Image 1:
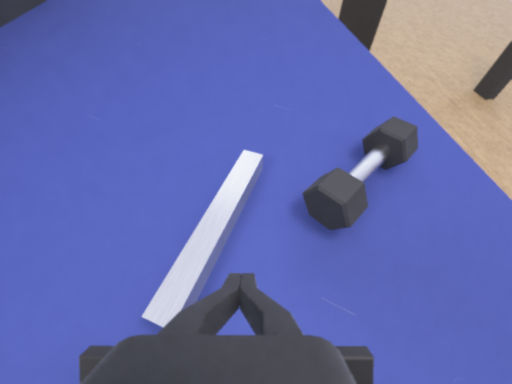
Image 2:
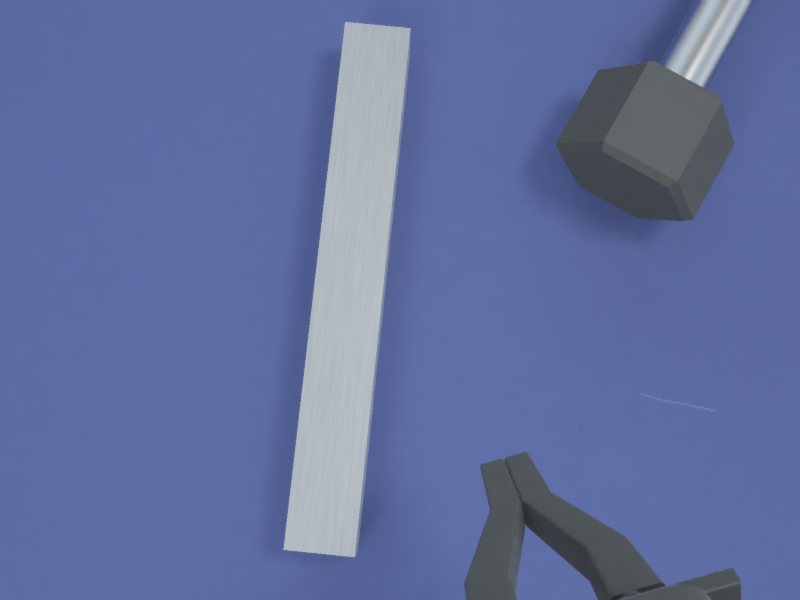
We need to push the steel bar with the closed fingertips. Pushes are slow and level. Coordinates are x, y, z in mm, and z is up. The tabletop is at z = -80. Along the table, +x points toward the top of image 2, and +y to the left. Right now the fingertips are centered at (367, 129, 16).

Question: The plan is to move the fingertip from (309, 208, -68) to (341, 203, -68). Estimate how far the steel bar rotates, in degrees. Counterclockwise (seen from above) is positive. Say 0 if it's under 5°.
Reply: 0
